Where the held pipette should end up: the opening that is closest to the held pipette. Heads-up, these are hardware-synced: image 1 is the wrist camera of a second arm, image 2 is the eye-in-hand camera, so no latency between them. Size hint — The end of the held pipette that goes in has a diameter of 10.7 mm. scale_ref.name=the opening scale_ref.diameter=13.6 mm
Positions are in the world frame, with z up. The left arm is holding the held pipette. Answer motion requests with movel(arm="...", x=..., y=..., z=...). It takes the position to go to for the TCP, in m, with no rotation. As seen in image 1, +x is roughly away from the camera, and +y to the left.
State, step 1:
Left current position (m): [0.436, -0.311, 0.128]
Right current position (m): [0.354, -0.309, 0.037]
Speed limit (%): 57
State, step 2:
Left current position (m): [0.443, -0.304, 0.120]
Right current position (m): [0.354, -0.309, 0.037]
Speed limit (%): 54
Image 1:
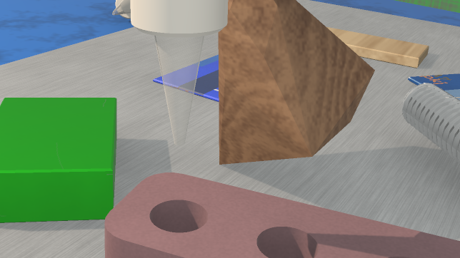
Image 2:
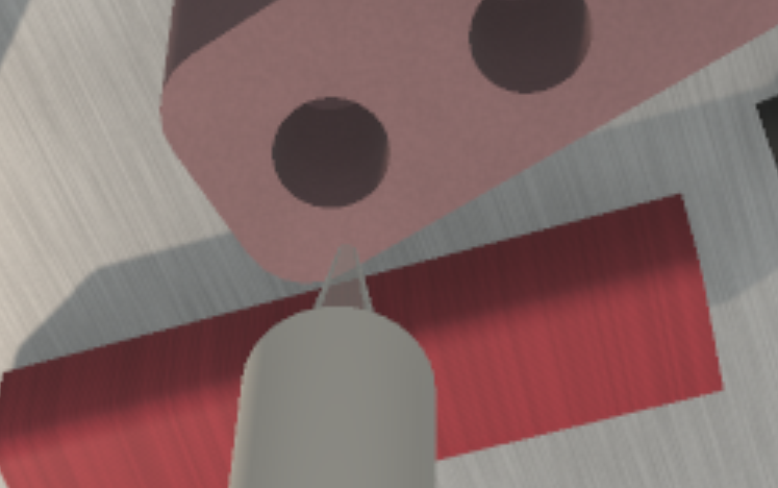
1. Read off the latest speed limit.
54%

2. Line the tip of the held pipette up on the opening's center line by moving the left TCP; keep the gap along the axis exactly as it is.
movel(arm="left", x=0.445, y=-0.305, z=0.120)
